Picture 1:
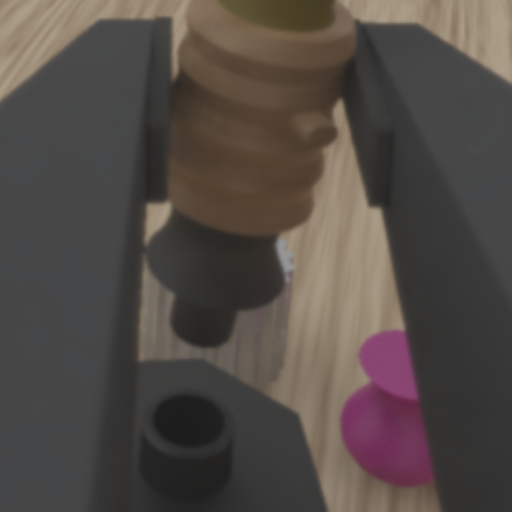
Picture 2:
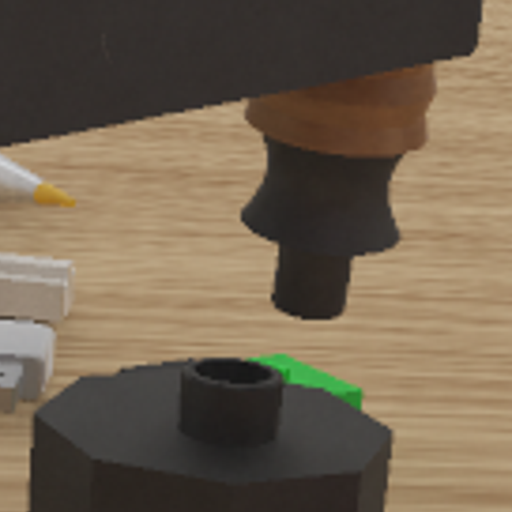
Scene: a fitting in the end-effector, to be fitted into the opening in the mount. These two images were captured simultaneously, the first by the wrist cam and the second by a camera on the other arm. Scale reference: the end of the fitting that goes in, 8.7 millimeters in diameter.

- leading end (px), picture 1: [200, 327]
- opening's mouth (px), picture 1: [188, 420]
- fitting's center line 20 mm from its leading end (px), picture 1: [230, 199]
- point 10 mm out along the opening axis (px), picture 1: [193, 356]
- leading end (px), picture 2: [307, 306]
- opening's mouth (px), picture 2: [233, 371]
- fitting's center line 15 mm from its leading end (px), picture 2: [326, 184]
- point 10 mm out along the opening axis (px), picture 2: [240, 289]
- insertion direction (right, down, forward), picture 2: [-0.07, 0.92, 0.39]
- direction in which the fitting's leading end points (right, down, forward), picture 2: [-0.11, 0.86, 0.49]
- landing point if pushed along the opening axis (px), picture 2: [300, 372]
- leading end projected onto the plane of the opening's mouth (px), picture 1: [196, 376]
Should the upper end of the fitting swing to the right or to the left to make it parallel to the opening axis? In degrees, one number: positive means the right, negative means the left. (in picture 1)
-7
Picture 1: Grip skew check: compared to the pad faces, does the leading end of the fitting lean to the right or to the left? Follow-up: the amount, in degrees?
10° left
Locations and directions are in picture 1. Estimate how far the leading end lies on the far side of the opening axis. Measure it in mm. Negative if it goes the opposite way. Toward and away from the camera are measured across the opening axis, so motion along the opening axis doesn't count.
8.2
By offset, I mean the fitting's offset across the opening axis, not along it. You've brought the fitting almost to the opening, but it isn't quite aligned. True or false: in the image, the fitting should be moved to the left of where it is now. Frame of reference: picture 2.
True
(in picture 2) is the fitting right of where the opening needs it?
yes
